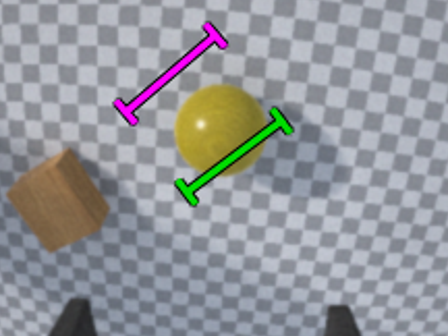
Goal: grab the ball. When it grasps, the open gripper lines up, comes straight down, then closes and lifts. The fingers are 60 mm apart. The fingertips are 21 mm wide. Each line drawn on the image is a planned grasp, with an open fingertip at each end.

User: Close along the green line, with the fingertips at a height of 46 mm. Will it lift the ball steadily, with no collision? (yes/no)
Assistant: no
